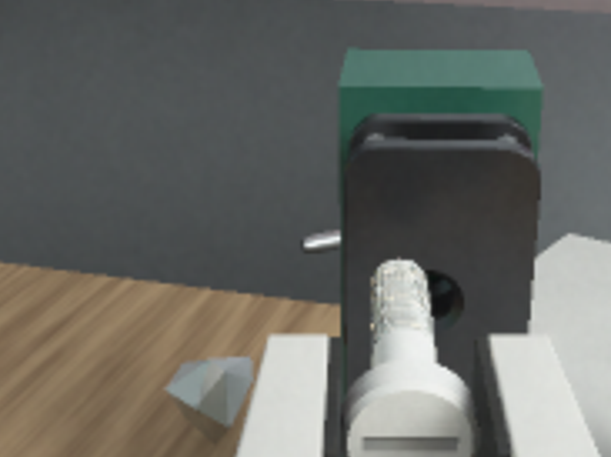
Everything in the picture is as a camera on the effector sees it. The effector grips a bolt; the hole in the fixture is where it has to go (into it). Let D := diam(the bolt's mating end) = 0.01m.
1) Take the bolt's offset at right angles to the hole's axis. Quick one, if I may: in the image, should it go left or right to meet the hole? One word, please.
right
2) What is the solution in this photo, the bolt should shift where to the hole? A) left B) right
B
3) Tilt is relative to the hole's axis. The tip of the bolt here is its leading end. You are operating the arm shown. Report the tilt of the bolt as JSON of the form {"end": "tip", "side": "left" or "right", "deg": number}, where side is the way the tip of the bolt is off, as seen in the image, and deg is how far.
{"end": "tip", "side": "left", "deg": 2}
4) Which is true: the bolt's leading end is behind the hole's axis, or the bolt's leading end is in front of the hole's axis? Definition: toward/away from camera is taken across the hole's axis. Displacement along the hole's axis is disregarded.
In front
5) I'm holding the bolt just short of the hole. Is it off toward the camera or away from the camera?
It's off toward the camera.
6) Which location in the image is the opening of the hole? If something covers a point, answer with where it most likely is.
(428, 302)
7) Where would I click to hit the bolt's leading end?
(399, 283)
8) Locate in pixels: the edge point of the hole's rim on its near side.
(428, 279)
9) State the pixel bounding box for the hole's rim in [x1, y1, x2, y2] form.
[402, 279, 454, 325]
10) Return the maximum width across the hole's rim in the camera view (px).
52 px
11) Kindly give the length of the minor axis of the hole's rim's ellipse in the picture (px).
46 px
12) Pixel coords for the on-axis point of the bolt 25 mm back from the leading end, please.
(403, 350)
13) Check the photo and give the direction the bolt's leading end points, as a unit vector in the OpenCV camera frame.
[0.00, -0.48, 0.87]
